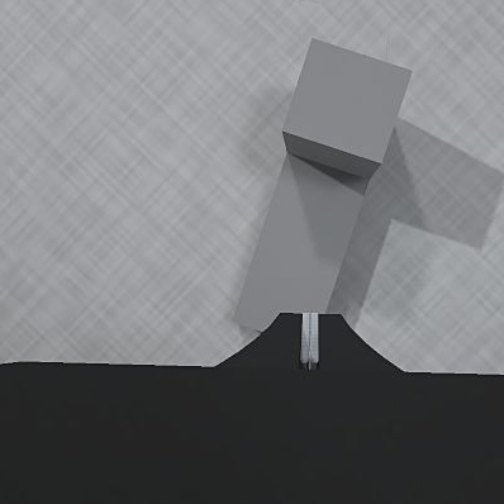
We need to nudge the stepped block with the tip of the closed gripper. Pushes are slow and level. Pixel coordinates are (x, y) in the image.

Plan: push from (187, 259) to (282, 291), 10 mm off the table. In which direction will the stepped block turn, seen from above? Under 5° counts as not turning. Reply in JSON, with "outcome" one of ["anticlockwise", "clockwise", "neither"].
{"outcome": "anticlockwise"}
